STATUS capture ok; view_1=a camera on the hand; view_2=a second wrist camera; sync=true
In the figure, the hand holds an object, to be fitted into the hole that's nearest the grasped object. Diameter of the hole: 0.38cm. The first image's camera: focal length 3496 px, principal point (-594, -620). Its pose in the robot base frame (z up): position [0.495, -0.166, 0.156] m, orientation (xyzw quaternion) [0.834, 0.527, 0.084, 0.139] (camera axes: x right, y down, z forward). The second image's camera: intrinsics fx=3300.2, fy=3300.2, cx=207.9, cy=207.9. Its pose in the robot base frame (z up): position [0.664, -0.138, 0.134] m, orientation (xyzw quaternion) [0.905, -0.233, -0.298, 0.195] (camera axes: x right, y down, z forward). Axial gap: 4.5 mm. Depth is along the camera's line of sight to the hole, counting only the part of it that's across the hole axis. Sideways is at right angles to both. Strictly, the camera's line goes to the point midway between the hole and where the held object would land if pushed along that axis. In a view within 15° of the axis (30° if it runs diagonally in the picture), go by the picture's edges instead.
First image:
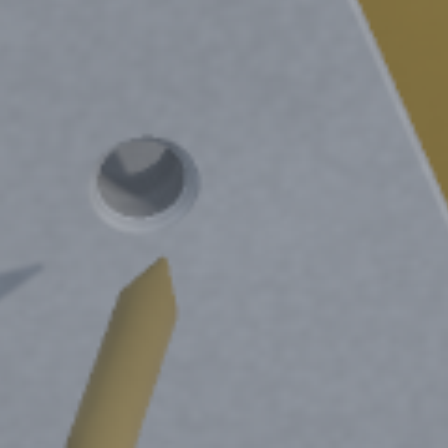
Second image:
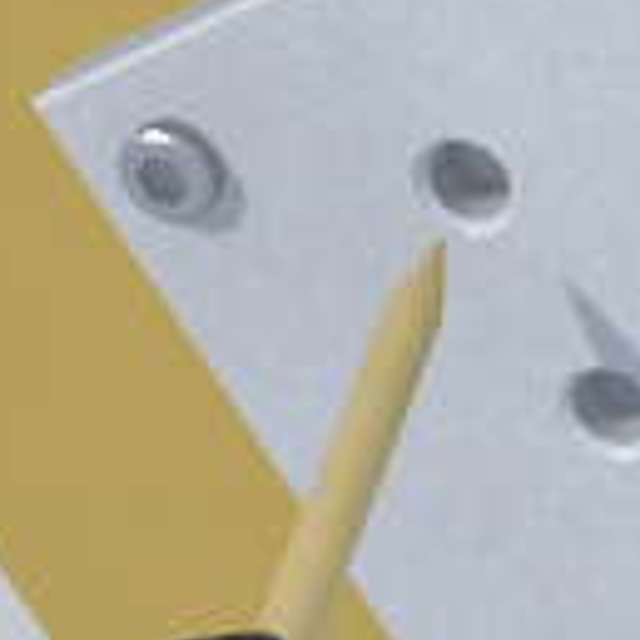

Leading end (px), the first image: (163, 260)
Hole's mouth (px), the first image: (143, 186)
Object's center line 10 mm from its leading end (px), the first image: (118, 393)
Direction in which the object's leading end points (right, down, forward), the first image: [0.37, -0.31, 0.88]
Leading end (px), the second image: (441, 241)
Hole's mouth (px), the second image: (464, 188)
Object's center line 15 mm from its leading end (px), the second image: (324, 539)
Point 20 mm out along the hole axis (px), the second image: (260, 442)
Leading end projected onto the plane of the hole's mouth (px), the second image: (482, 189)
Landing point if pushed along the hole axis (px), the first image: (143, 203)

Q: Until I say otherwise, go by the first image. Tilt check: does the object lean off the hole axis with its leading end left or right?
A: Right

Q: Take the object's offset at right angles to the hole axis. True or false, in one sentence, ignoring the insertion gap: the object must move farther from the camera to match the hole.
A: False, it must not move farther from the camera.

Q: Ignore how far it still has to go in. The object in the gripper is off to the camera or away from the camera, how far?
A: Away from the camera, 1 mm.

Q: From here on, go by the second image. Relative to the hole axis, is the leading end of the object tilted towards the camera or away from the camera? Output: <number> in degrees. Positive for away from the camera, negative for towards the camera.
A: -16.0
